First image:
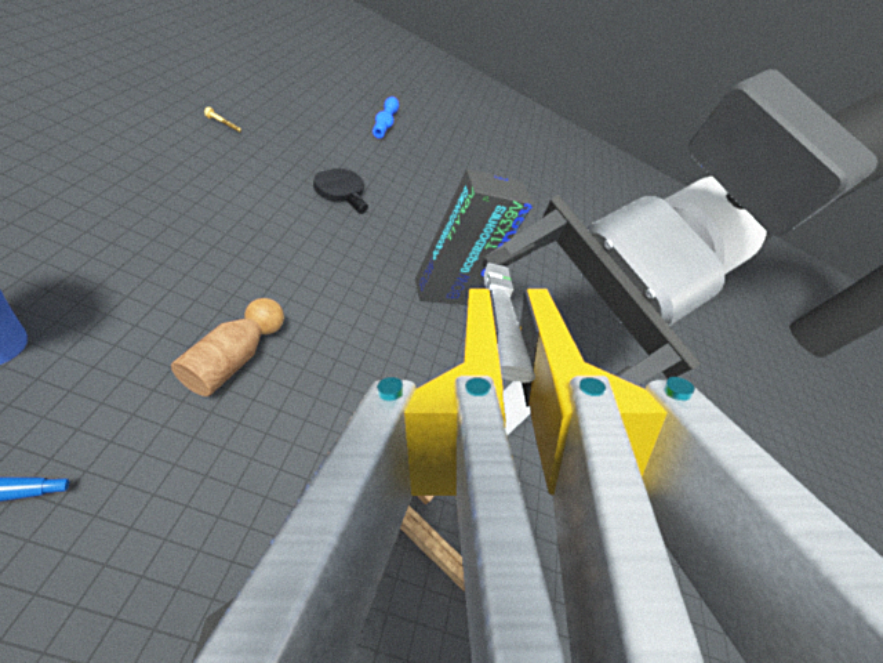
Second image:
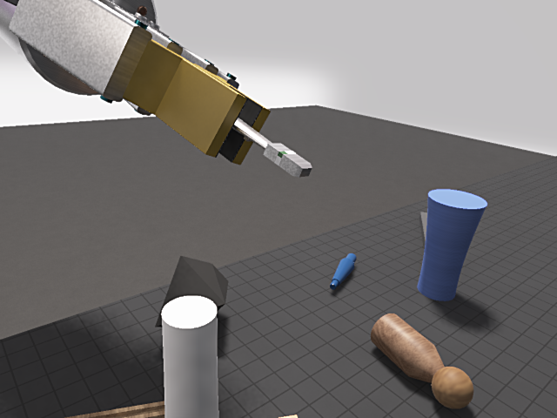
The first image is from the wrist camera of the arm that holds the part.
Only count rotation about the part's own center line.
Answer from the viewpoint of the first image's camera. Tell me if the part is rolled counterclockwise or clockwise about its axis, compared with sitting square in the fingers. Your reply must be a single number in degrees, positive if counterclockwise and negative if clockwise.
-15

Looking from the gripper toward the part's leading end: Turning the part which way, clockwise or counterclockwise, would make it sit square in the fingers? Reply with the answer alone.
Counterclockwise

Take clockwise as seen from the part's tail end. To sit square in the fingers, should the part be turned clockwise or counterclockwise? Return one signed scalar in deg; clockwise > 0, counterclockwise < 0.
-15

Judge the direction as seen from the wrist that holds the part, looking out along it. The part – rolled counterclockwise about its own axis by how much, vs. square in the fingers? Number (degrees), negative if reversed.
-15
